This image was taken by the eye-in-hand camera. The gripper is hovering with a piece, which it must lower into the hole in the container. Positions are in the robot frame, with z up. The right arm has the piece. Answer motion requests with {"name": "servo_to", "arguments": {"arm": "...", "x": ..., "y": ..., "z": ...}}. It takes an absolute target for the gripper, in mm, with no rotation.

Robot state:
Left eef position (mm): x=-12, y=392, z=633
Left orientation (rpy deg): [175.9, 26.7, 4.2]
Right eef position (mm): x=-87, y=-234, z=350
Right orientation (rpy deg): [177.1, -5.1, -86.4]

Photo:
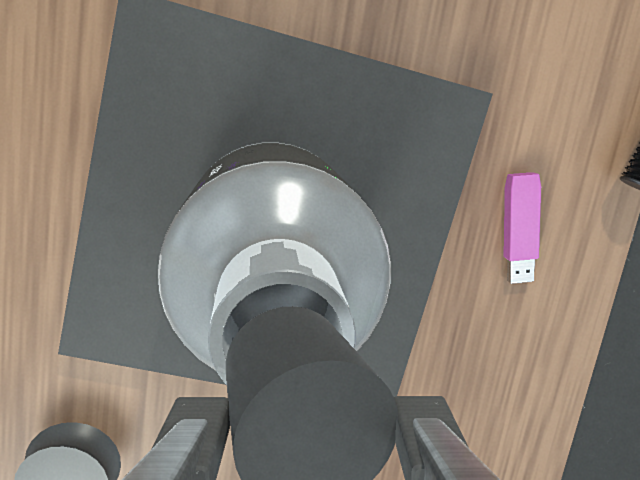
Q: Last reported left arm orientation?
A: [175.9, 26.7, 4.2]
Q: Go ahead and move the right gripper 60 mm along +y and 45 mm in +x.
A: {"name": "servo_to", "arguments": {"arm": "right", "x": -42, "y": -174, "z": 350}}
